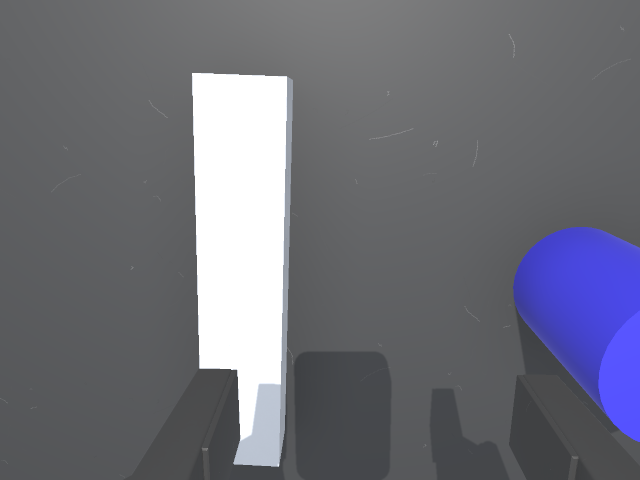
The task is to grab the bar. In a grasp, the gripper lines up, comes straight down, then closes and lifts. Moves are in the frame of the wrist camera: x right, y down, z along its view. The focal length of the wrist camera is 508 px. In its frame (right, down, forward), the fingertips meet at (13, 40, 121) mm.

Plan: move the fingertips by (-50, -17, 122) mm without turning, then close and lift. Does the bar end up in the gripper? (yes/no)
yes
